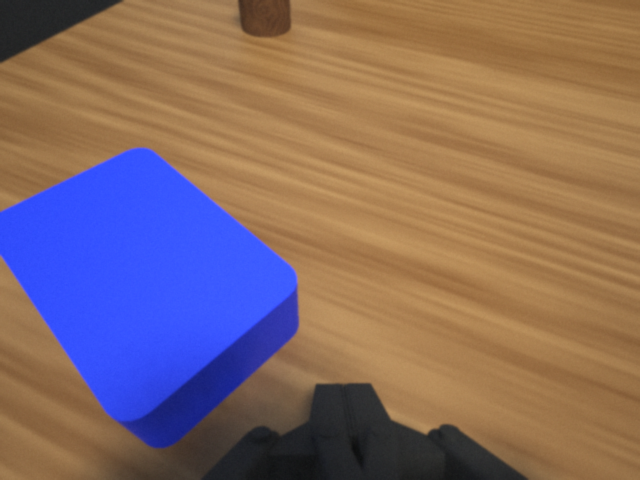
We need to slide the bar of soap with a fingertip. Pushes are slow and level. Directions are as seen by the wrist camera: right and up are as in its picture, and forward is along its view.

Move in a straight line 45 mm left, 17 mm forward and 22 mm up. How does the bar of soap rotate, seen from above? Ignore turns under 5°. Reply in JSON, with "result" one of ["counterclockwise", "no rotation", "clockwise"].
{"result": "no rotation"}
